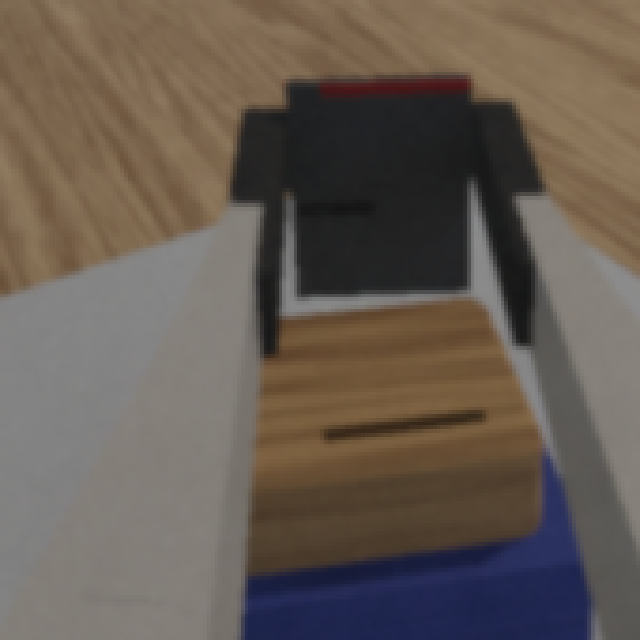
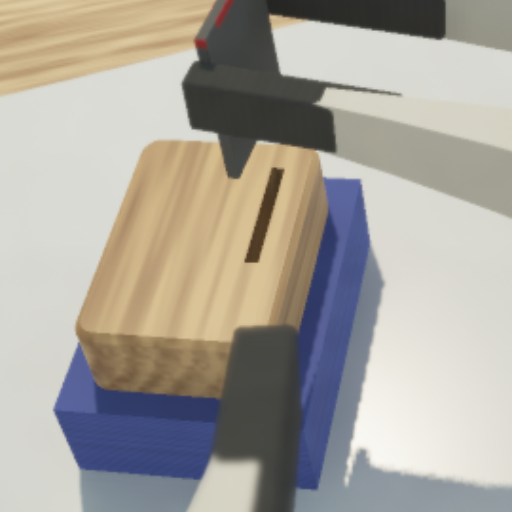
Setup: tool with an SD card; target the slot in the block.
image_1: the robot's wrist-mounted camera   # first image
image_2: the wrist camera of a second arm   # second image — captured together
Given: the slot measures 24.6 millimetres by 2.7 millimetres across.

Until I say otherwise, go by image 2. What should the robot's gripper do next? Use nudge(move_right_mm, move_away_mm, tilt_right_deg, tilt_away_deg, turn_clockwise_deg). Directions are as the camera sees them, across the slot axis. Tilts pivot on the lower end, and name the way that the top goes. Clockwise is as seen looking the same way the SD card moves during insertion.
nudge(-1.8, 4.2, 0, 0, -7)
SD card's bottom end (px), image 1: (383, 291)
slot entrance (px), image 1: (405, 425)
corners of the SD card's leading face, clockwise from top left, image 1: (296, 290), (468, 283), (470, 293), (296, 299)
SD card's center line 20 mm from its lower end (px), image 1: (379, 162)
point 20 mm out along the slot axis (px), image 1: (402, 311)
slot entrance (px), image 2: (265, 213)
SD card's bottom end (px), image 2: (256, 131)
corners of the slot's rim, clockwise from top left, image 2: (271, 167), (285, 168), (258, 263), (244, 262)
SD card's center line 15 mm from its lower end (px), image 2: (242, 69)
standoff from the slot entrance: 25.9 mm
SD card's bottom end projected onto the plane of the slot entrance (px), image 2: (277, 227)
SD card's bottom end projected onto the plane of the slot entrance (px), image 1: (387, 444)

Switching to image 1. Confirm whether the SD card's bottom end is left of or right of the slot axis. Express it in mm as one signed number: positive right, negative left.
-2.7
